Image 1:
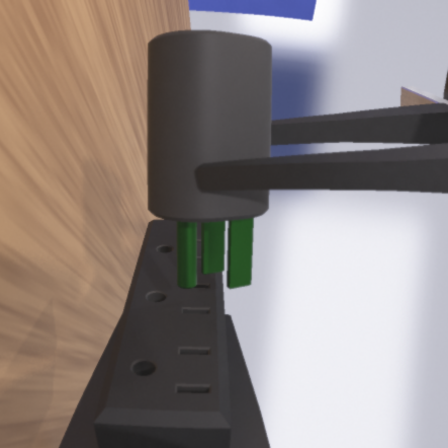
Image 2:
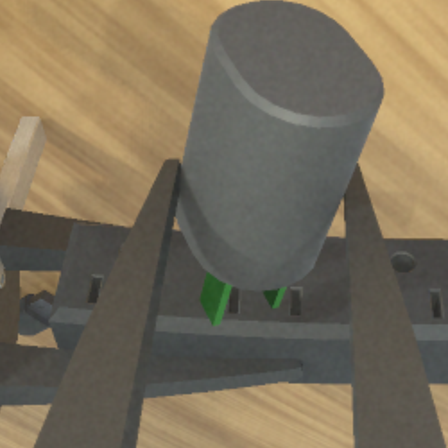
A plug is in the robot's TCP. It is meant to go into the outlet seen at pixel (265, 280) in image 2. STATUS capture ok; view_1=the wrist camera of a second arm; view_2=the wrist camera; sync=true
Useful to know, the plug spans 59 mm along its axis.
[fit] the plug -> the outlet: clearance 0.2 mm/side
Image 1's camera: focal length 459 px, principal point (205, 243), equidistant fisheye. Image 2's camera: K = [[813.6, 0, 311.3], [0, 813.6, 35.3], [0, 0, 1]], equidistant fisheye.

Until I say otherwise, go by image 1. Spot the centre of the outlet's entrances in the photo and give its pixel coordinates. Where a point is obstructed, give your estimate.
(177, 296)
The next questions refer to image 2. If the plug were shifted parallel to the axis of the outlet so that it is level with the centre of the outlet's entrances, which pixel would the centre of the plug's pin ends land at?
(228, 309)
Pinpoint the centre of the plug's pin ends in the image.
(227, 284)
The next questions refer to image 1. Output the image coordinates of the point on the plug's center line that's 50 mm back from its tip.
(210, 76)
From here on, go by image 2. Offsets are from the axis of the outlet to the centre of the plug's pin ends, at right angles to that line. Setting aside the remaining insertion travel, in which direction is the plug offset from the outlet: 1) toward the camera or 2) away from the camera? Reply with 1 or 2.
1
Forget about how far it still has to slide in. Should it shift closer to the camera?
No
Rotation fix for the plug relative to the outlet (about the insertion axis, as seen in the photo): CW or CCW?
CW
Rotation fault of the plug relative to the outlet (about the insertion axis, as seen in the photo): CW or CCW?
CCW
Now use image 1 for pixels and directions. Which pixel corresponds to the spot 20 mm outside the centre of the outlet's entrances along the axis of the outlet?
(177, 229)
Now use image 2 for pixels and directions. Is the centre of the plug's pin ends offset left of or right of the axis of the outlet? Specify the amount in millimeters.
left, 7.7 mm
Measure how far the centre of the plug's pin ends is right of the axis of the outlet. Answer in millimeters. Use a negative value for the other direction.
-7.7
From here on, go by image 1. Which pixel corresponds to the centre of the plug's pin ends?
(207, 282)
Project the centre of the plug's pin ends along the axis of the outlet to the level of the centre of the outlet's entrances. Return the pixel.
(206, 312)
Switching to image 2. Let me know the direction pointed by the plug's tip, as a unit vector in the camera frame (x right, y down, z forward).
[-0.25, 0.78, 0.57]
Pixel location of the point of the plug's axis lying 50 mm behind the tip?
(285, 96)
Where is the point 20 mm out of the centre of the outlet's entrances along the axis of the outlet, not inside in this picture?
(266, 219)
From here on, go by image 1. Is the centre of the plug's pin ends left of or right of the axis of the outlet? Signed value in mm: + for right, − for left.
7.8
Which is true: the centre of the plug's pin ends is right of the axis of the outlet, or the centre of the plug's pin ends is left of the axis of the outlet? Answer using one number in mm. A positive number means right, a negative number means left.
7.8
